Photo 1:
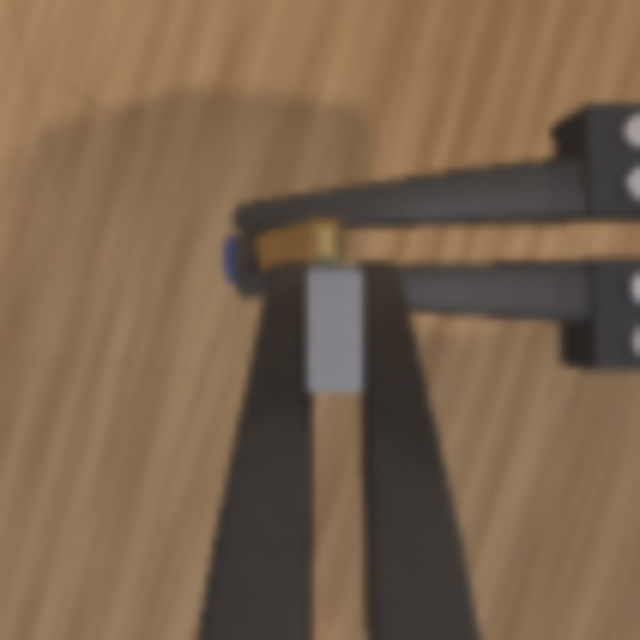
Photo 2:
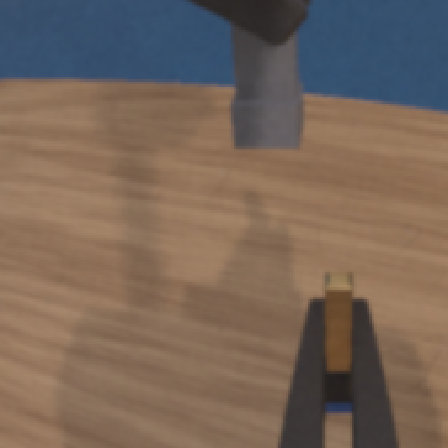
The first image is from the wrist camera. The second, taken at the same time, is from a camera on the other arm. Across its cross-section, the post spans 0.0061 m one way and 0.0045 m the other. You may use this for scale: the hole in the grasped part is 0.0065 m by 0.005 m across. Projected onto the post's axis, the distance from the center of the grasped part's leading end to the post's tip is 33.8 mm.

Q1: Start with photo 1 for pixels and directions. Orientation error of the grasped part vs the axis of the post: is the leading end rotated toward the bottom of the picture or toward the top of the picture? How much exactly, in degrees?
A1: Down, 1 degree
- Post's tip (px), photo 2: (338, 278)
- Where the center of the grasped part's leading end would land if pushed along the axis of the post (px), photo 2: (283, 249)
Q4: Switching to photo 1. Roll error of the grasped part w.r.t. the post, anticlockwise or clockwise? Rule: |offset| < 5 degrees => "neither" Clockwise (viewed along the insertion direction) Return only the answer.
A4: neither
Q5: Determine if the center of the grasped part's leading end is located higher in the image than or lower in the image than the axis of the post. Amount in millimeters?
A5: Lower, 12.4 mm
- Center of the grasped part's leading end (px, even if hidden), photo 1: (335, 331)
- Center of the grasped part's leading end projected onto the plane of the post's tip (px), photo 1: (277, 329)
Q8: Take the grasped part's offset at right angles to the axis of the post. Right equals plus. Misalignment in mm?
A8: -7.2 mm
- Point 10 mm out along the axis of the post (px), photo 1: (345, 237)
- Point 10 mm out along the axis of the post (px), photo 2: (338, 250)
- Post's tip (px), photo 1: (327, 241)
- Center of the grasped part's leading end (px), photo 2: (269, 135)
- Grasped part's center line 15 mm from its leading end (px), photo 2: (266, 57)
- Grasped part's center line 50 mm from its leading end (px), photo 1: (335, 330)
